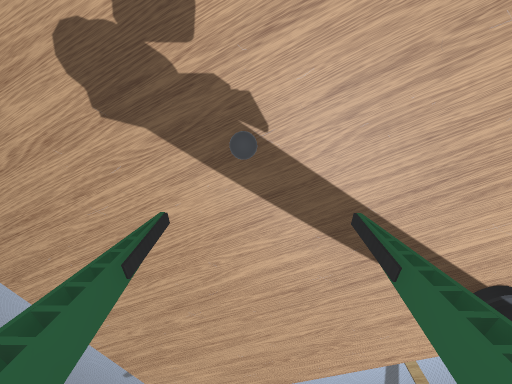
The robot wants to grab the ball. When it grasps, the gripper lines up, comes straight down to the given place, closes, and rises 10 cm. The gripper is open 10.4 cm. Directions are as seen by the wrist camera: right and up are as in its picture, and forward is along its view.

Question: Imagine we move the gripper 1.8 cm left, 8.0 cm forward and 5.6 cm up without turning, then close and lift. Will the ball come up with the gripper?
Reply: No.

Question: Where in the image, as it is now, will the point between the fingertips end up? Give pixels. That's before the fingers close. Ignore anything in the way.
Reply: (240, 150)

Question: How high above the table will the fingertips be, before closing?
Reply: 4.0 cm

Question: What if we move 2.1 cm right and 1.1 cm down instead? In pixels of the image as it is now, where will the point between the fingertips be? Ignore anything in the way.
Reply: (296, 237)

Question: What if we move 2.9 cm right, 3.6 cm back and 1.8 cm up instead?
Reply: (337, 184)

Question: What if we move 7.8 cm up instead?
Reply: (259, 80)

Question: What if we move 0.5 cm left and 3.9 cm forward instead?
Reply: (252, 211)

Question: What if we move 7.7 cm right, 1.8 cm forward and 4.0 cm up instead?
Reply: (375, 153)

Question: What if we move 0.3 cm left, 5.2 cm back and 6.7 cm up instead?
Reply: (253, 19)

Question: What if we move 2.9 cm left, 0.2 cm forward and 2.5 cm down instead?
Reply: (210, 260)
